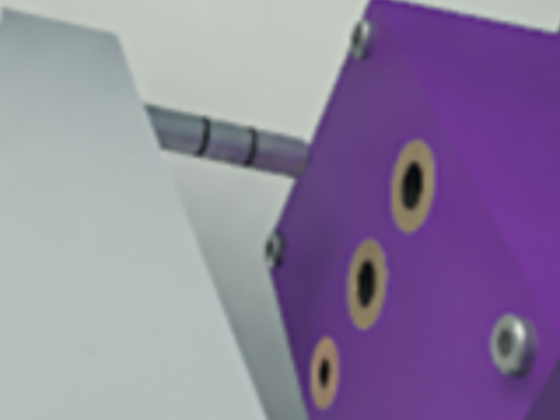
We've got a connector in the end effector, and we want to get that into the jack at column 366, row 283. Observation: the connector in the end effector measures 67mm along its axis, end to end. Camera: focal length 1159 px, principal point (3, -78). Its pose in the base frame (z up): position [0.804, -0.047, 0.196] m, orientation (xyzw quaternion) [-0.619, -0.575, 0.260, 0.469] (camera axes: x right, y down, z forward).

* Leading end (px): (304, 160)
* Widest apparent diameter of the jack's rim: 49 px
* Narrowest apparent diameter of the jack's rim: 20 px
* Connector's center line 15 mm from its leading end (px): (211, 139)
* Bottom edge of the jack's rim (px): (363, 307)
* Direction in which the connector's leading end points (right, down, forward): [0.97, 0.23, 0.12]
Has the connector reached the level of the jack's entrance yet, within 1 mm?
No
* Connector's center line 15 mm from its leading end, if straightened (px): (210, 141)
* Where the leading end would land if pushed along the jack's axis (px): (345, 168)
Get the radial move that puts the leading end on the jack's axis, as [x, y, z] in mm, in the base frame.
[18.8, -4.5, -5.3]
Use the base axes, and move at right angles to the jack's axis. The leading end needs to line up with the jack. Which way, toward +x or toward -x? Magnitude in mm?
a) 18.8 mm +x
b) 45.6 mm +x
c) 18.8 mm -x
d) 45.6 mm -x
a
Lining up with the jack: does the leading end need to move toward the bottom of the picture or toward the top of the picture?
Down
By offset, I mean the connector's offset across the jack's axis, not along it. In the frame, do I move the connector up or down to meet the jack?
down
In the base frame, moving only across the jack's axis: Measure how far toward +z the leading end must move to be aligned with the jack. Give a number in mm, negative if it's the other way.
-5.3
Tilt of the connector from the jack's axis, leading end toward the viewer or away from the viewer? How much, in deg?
Away, 3°
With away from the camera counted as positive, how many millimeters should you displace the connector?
-12.4 mm
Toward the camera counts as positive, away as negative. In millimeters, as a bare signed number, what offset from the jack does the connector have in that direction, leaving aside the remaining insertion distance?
-12.4
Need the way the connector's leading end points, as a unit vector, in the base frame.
[0.20, 0.98, -0.05]
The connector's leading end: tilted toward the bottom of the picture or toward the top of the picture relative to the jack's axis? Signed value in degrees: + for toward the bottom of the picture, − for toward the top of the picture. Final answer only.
1
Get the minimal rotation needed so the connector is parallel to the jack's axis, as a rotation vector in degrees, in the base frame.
[3, -1, -2]
